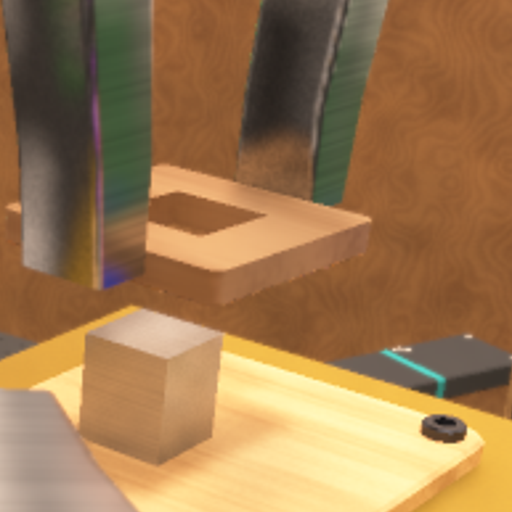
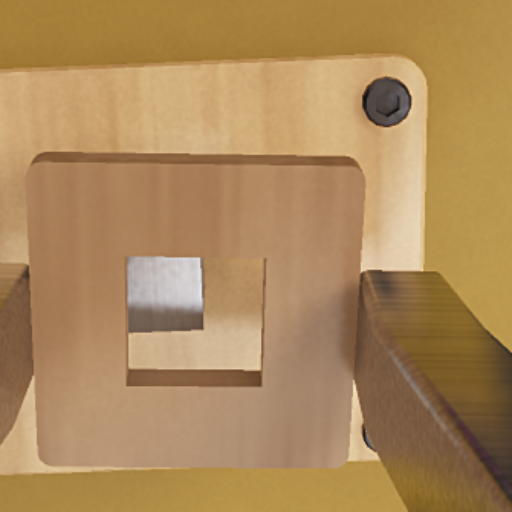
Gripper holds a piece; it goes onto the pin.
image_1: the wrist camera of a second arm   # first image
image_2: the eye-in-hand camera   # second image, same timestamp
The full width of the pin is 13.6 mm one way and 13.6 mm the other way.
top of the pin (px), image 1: [154, 332]
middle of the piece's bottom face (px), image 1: [184, 246]
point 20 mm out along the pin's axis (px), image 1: [168, 193]
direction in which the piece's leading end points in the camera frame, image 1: [-0.03, 0.91, 0.42]
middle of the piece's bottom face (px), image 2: [195, 307]
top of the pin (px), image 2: [146, 281]
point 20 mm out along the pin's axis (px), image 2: [135, 344]
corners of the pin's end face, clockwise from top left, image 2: [86, 231], [198, 226], [203, 330], [95, 334]
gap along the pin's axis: 11.0 mm
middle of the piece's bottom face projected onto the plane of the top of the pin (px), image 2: [197, 275]
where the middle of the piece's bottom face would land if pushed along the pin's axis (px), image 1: [177, 320]
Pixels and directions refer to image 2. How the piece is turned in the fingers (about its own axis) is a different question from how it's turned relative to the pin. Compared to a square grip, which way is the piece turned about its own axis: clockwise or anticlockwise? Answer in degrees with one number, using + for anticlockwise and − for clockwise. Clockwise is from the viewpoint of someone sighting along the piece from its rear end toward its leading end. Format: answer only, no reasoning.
0
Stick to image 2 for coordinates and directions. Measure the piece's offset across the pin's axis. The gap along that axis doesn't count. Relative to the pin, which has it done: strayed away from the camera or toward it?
toward
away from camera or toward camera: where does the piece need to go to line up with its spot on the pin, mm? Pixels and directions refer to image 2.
away from camera, 1.5 mm
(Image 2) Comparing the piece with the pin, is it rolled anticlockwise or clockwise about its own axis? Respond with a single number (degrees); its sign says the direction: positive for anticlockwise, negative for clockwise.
-3
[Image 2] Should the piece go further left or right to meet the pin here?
left
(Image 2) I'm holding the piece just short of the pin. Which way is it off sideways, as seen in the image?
Right.
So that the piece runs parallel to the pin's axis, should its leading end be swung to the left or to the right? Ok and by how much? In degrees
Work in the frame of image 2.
right, 1 degree
